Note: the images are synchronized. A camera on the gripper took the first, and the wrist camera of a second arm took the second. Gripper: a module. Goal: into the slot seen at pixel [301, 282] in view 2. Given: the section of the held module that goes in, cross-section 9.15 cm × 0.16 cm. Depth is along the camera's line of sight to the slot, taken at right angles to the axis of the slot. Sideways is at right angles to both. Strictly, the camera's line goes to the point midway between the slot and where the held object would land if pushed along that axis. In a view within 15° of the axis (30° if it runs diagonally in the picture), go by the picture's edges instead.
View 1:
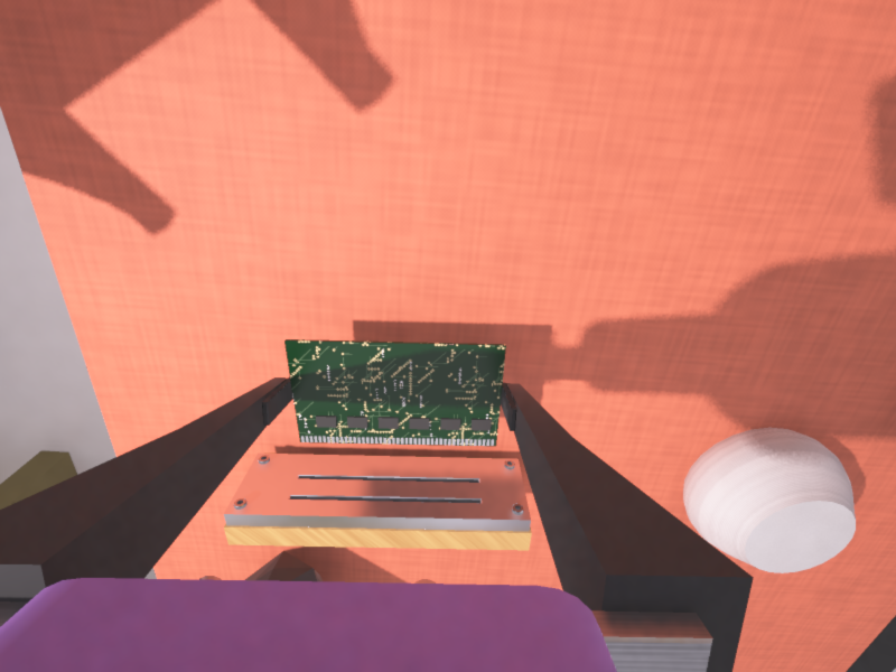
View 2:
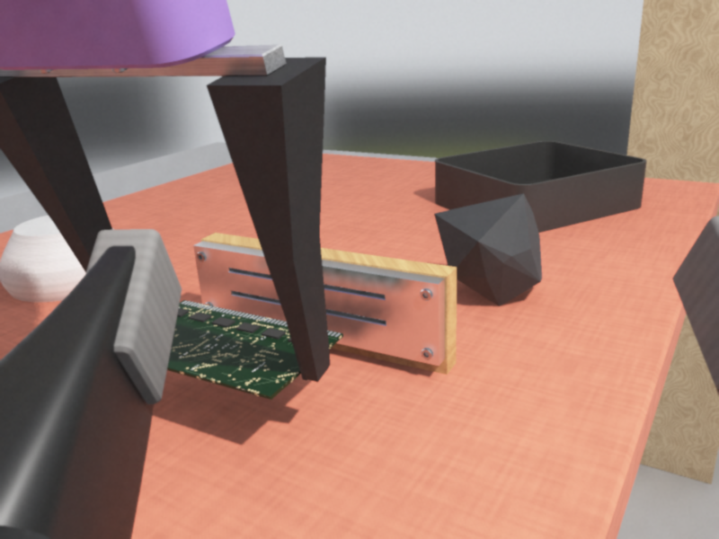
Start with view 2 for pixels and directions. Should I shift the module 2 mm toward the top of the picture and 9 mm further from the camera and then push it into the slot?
No. That move goes the wrong way. Move the module 2 mm toward the top of the picture and 9 mm nearer to the camera. Then slide it straight in.
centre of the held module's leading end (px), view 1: (398, 443)
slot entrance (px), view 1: (385, 499)
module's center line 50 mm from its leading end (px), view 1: (396, 349)
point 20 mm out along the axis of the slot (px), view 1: (384, 467)
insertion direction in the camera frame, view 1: [-0.03, 0.89, 0.45]
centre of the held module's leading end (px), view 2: (258, 317)
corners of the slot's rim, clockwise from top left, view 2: (231, 268), (380, 294), (380, 298), (231, 272)
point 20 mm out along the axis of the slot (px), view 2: (277, 298)
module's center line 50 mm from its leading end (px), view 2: (183, 367)
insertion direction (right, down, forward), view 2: [0.48, -0.35, 0.81]
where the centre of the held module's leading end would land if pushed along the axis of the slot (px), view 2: (292, 294)
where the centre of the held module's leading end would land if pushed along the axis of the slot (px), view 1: (399, 487)
